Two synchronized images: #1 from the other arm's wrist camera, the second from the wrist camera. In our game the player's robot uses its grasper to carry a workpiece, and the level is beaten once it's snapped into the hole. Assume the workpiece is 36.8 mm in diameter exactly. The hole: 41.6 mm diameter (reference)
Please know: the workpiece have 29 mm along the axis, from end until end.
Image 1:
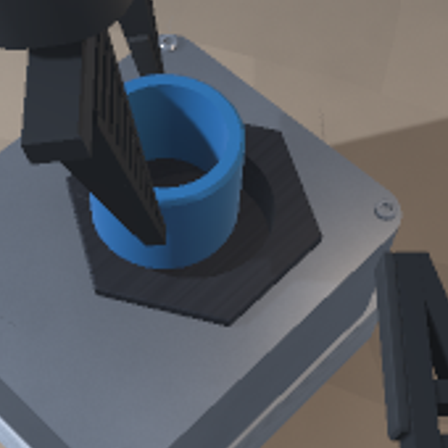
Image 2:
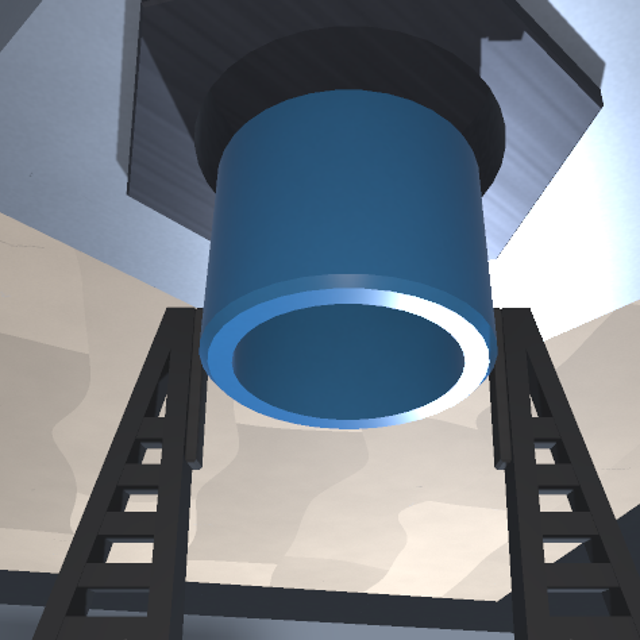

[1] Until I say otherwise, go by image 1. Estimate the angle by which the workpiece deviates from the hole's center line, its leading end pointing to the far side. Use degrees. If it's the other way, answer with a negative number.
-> 0.0
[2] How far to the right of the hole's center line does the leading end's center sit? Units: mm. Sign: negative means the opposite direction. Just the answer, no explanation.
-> -6.9
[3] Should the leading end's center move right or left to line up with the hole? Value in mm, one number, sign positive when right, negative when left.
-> +6.9
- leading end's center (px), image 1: [164, 204]
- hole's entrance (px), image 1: [192, 205]
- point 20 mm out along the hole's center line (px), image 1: [193, 159]
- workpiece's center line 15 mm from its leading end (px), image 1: [164, 170]
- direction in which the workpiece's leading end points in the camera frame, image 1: [0.01, 0.47, 0.88]
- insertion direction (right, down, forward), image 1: [0.01, 0.47, 0.88]
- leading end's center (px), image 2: [348, 190]
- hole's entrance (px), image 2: [350, 155]
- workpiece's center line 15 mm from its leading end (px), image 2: [348, 276]
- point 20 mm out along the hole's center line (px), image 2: [350, 275]
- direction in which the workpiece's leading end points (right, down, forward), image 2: [0.00, -0.85, 0.52]
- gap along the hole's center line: 0.2 mm
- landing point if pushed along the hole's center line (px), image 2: [348, 189]
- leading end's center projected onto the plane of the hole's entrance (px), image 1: [164, 205]
